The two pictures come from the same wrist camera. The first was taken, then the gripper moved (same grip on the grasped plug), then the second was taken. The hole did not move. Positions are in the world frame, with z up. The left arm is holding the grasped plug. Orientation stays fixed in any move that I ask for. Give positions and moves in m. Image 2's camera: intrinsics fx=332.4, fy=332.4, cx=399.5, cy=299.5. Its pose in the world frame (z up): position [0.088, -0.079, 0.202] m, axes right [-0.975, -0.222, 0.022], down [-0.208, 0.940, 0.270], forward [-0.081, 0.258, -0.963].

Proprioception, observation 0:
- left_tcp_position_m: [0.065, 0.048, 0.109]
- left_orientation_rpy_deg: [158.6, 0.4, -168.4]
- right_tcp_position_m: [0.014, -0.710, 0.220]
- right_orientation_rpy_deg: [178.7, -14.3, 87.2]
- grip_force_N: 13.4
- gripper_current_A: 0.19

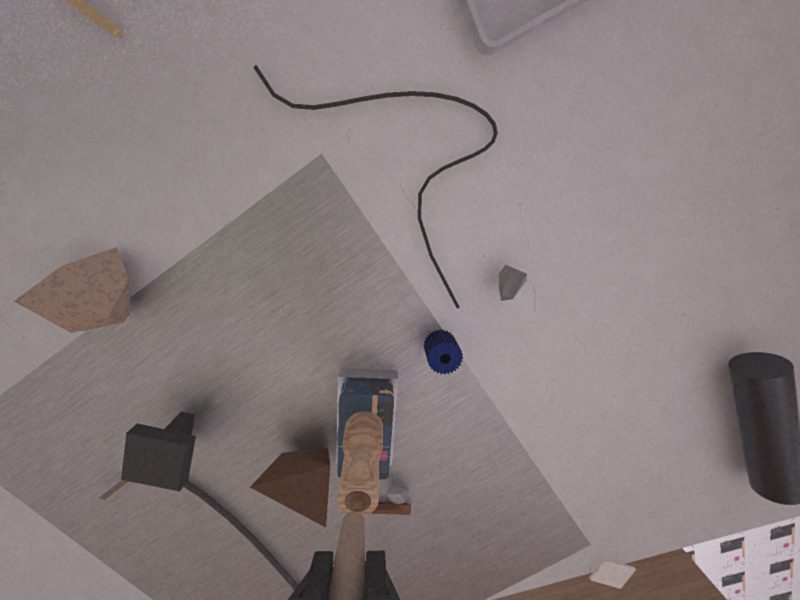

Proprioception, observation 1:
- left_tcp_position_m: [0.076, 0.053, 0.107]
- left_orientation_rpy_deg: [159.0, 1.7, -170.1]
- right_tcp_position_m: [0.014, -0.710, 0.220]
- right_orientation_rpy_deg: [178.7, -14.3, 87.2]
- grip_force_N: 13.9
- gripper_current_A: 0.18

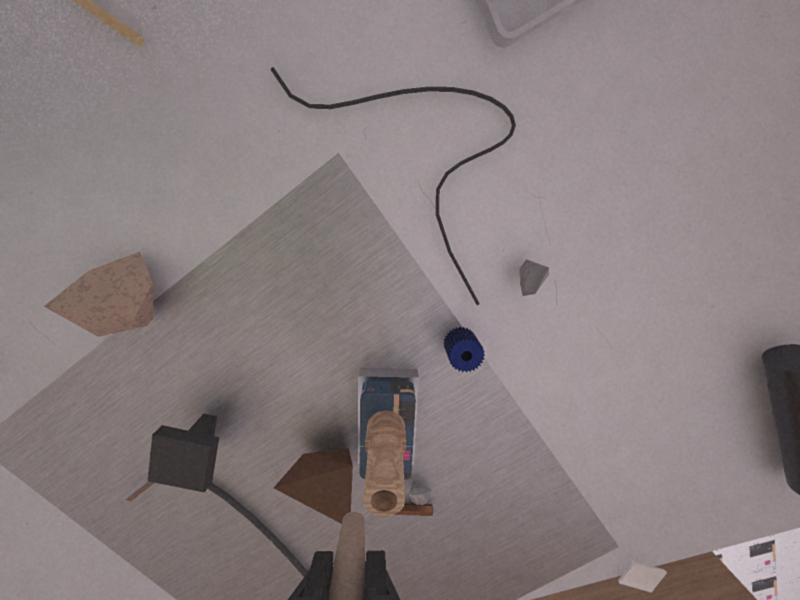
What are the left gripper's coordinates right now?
[0.076, 0.053, 0.107]
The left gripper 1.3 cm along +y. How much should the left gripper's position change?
[0.000, 0.013, 0.000]
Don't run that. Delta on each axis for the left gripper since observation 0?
[0.011, 0.005, -0.002]
